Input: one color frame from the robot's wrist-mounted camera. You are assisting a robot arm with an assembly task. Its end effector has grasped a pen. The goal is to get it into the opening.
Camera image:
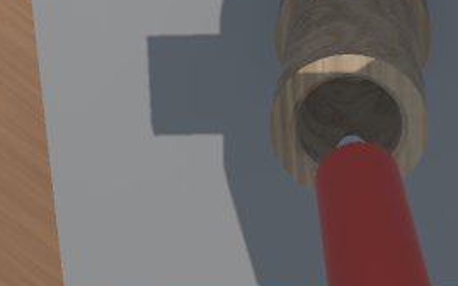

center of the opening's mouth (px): (349, 128)
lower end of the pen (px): (348, 135)
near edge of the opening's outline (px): (351, 79)
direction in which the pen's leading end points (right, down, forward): [-0.12, -0.31, 0.94]
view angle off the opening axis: 26°
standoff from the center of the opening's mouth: 9.0 mm
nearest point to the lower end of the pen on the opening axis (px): (348, 159)
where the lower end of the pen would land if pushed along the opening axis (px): (350, 105)

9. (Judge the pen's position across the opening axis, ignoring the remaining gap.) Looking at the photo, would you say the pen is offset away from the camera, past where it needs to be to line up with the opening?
No

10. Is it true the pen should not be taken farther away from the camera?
No

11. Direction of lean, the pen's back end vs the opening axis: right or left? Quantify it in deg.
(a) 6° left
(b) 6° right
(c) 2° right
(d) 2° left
b
